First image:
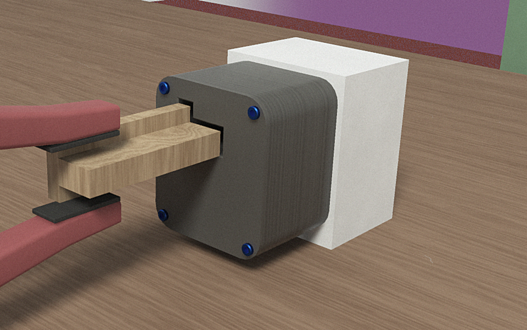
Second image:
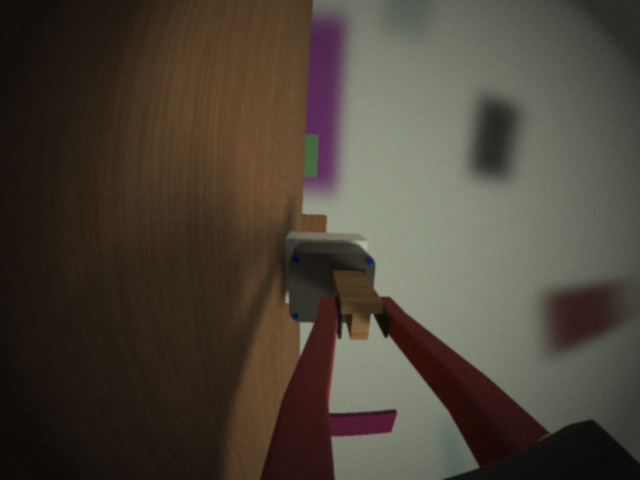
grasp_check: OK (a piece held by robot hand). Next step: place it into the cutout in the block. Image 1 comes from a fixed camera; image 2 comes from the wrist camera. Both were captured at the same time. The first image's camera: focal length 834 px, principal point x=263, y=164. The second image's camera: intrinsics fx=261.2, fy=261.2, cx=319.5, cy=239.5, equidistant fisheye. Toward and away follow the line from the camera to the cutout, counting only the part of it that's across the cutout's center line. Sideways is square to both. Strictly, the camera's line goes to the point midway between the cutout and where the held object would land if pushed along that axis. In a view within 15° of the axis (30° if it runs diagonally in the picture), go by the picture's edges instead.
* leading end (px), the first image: x=198, y=136
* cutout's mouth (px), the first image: x=199, y=135
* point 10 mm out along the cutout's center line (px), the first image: x=181, y=140
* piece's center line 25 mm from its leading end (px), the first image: x=152, y=150
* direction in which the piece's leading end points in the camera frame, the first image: [0.64, -0.23, 0.73]
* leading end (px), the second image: x=346, y=284
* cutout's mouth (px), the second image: x=347, y=284
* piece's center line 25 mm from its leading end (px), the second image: x=351, y=296
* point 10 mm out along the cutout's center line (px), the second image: x=349, y=289
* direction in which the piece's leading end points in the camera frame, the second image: [-0.02, -0.16, 0.99]
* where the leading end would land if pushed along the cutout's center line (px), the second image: x=346, y=284
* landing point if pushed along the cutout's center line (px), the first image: x=199, y=136

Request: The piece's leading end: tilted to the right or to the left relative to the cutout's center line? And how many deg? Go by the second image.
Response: 0°

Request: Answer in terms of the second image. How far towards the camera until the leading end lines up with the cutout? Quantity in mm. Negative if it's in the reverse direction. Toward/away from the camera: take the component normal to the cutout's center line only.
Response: -0.4

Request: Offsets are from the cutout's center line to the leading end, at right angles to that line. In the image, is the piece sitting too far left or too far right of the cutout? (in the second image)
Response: Left

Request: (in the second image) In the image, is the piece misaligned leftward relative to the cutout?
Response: Yes
